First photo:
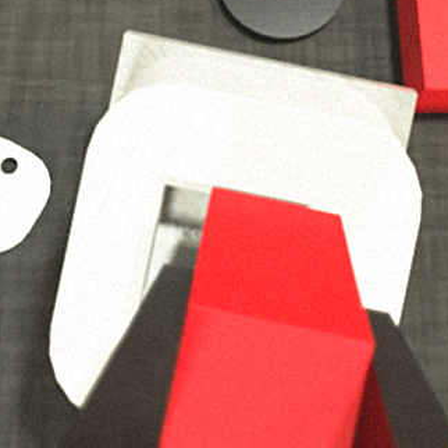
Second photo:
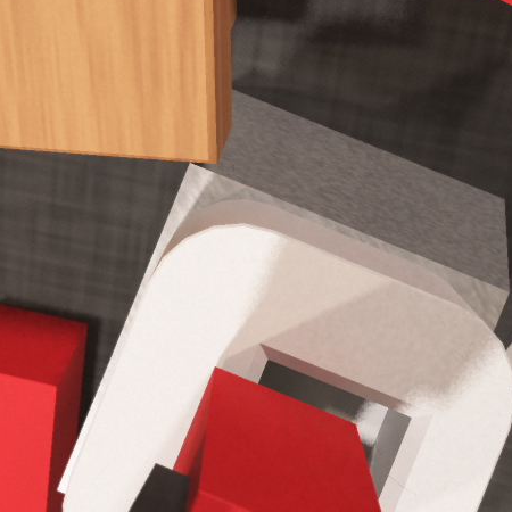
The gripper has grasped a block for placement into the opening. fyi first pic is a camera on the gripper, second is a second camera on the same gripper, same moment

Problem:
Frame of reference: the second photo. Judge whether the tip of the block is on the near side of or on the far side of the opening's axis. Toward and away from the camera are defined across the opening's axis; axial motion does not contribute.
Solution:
Near side
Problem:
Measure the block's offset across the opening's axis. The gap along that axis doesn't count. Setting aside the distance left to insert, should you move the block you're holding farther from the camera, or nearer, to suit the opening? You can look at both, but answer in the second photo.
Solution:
Farther
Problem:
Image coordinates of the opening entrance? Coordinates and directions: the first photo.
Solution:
(214, 268)
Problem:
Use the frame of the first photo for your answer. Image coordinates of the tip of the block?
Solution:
(262, 264)
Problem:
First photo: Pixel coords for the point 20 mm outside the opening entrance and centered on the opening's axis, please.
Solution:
(207, 324)
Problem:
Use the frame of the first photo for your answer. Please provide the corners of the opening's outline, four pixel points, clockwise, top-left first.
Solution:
(162, 187), (295, 214), (267, 348), (134, 321)
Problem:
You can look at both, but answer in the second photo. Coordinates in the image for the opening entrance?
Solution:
(311, 465)
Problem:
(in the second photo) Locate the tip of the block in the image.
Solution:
(256, 465)
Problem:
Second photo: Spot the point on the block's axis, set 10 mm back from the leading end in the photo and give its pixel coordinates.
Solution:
(256, 493)
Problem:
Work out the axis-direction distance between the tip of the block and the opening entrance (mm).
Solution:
1 mm
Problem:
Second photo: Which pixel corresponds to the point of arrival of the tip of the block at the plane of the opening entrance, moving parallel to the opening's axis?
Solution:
(256, 462)
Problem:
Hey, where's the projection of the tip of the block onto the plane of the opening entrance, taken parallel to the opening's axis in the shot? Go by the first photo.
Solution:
(262, 262)
